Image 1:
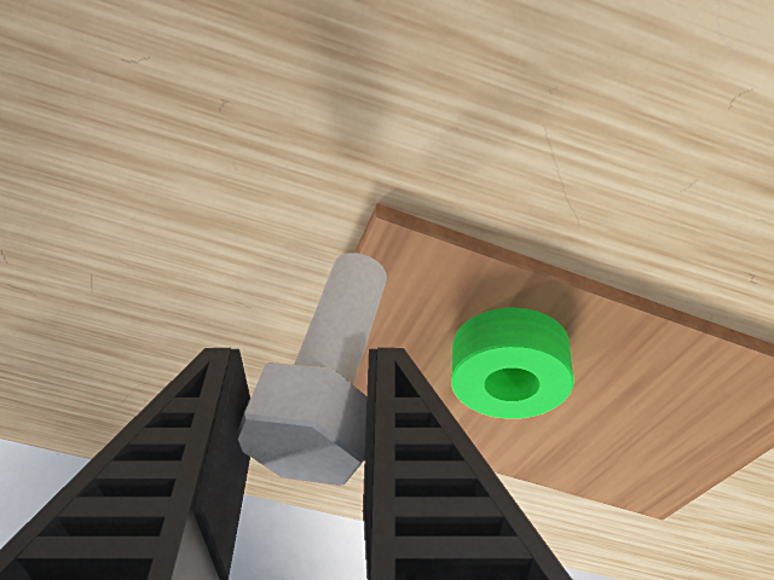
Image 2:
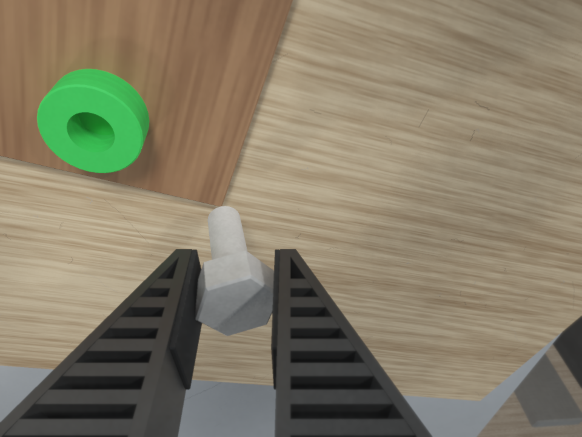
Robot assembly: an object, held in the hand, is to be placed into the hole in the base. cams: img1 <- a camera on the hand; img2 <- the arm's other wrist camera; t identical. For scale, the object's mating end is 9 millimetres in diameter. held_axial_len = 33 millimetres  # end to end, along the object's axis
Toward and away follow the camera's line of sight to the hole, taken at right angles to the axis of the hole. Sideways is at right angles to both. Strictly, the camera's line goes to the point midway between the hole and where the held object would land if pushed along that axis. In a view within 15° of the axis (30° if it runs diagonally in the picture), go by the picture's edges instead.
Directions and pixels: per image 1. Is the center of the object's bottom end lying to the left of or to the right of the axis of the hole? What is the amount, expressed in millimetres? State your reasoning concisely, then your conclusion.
Leading end at x=359, y=272, hole at x=511, y=385
Gap along the axis ≈ 0.8 mm
Pushed straight in, it lands at x=360, y=269
Its miss has a component of 156.5 px to the left
Scale that way ≈ 5.67 px/mm
Offset = 156.5 / 5.67 = 27.6 mm
Answer: Left, 27.6 mm
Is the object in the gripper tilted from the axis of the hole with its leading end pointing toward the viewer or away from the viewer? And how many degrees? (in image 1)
Toward, 4°
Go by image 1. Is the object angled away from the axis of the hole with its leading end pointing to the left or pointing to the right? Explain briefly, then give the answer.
Leading end at x=359, y=272
30 mm back along its center line: x=303, y=432
If it were straight, that would be at x=331, y=428
The difference has a component of 30.3 px to the left
At about 7.4 px/mm, that's 30.3 / 7.4 = 4.1 mm
Its rear end leans asin(4.1 / 30) = 8° that way, so its leading end points to the right
Answer: Right
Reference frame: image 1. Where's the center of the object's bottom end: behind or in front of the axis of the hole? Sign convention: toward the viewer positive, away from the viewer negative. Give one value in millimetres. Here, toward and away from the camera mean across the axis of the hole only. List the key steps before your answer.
Image 1: leading end at x=359, y=272, hole at x=511, y=385
Image 2: leading end at x=224, y=219, hole at x=91, y=132
Let g be the gap along the axis, d the offset away from image 1's camera, and s the offset to the right in image 1
s ≈ -27.6 mm
In image 1 it looks -18.5 mm out along the axis: 0.79 g + 0.6 d + 0.08 s = -18.5
In image 2 it looks 3.8 mm out along the axis: 0.56 g - 0.63 d + 0.53 s = 3.8
Solving: g = 1.0 mm, d = -28.4 mm
Answer: +28.4
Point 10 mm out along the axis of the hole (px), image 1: x=513, y=429
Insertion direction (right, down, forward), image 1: [0.09, -0.71, 0.70]
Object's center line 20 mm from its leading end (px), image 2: x=231, y=267
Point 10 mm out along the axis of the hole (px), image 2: x=78, y=155
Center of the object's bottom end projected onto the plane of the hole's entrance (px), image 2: x=224, y=217
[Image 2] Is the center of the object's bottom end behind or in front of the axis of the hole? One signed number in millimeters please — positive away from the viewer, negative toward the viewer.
+15.5
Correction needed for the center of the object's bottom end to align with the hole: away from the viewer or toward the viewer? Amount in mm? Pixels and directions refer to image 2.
Toward, 15.5 mm
